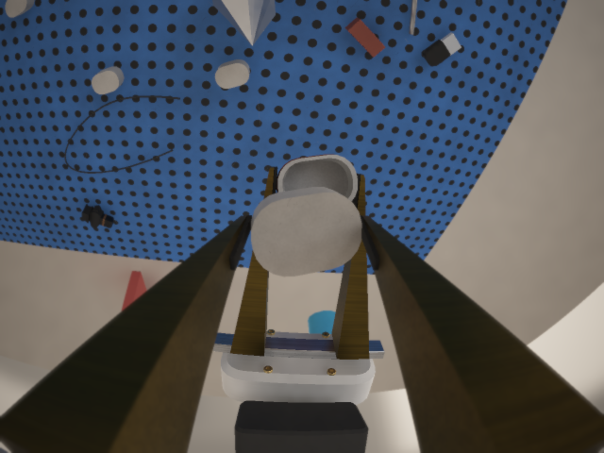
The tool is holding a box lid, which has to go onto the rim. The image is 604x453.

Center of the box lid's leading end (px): (301, 224)
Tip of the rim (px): (318, 183)
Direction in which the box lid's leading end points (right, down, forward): [-0.15, -0.24, 0.96]
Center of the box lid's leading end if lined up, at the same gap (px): (320, 183)
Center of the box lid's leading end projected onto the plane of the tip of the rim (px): (301, 220)
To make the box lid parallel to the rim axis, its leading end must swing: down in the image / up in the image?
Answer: Down
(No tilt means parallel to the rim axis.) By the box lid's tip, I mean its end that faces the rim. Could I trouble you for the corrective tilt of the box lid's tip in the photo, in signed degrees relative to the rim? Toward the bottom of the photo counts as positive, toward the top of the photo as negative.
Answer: +7°
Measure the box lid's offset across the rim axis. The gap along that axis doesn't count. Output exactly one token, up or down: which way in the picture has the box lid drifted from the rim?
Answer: down
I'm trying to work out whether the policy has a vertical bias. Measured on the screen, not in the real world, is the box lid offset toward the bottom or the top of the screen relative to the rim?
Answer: Bottom
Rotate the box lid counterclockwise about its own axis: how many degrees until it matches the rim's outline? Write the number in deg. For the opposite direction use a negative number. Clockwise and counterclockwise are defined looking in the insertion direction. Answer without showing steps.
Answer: -1
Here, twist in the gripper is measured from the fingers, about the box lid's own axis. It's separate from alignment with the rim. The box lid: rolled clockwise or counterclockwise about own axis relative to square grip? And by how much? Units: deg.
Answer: Counterclockwise, 8°
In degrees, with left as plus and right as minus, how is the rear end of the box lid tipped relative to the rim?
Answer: -8°
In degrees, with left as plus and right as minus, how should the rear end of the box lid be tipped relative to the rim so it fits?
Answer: +8°
